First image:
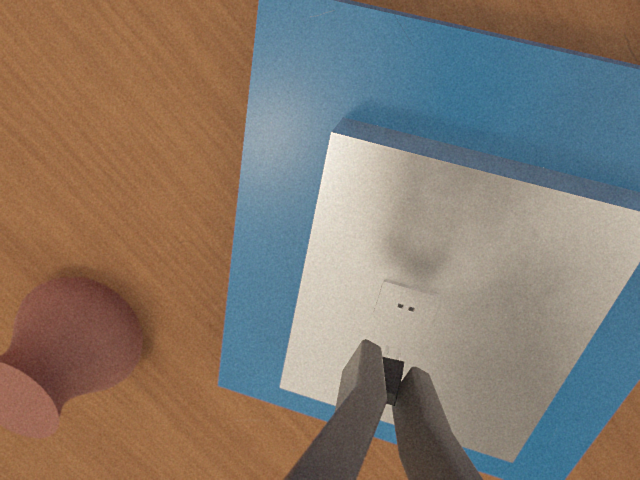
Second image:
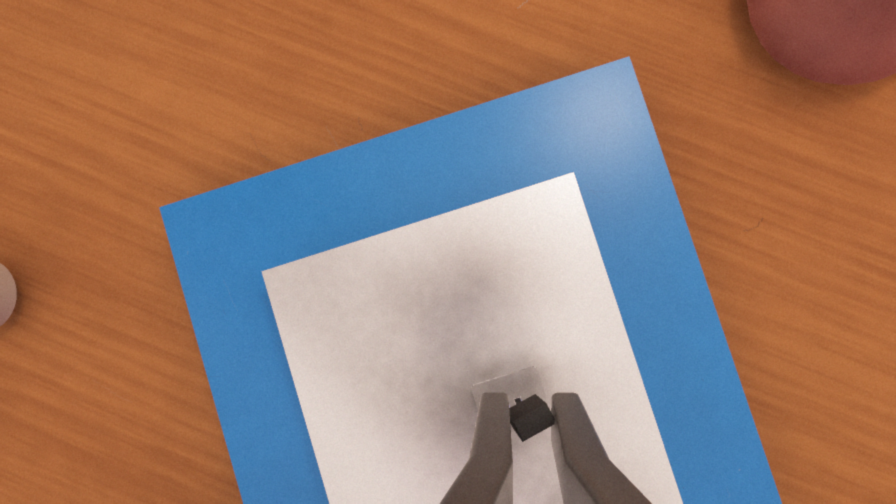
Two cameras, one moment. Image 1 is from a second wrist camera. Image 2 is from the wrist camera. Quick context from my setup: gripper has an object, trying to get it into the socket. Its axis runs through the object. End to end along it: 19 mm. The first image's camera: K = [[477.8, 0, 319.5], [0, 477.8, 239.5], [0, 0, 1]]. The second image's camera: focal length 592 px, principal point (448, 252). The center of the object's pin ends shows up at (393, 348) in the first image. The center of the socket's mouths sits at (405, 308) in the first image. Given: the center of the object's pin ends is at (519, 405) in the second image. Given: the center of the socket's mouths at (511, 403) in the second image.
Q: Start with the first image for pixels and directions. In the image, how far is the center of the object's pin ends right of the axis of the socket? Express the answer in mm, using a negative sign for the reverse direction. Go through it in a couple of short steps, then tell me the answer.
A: Tip at (393, 348), socket at (405, 308)
Gap along the axis ≈ 17.2 mm
Pushed straight in, it lands at (399, 312)
Its miss has a component of 5.9 px left
Scale that way ≈ 3.22 px/mm
Offset = 5.9 / 3.22 = 1.8 mm
Answer: -1.8

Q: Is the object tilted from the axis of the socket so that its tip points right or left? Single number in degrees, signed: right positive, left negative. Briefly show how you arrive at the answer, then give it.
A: Tip at (393, 348)
10 mm back along its center line: (387, 371)
If it were straight, that would be at (390, 372)
The difference has a component of 3.2 px left
At about 3.77 px/mm, that's 3.2 / 3.77 = 0.8 mm
Its back end leans asin(0.8 / 10) = 5° that way, so its tip points right
Answer: 5

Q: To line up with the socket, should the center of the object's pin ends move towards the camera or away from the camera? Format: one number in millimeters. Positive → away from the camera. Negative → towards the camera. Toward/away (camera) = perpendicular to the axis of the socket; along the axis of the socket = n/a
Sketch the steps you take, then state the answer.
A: Tip at (393, 348), socket at (405, 308)
Gap along the axis ≈ 17.2 mm
Pushed straight in, it lands at (399, 312)
Its miss has a component of 5.9 px away from the camera
Scale that way ≈ 2.57 px/mm
Offset = 5.9 / 2.57 = 2.3 mm
Answer: -2.3

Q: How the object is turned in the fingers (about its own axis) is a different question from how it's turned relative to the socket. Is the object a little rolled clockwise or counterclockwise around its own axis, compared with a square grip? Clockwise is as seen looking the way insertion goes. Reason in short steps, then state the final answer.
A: Across its tip, its midline runs from (386, 346) to (401, 350)
Square in the fingers, that would run from (387, 344) to (400, 352)
So it's rolled about 27° counterclockwise
Answer: counterclockwise

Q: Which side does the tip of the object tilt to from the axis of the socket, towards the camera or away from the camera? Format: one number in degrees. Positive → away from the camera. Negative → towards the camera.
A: 1

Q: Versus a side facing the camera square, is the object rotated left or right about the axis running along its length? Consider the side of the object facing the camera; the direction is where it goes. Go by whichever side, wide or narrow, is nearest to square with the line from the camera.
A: left
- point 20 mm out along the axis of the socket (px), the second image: (517, 420)
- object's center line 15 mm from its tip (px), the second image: (530, 418)
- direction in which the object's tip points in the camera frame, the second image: [-0.04, 0.08, 1.00]
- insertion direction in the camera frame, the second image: [0.04, 0.05, 1.00]
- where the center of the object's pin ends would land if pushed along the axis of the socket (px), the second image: (514, 392)

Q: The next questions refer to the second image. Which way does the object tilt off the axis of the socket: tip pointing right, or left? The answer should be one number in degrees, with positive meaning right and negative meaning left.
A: -5

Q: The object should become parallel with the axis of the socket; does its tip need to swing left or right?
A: right
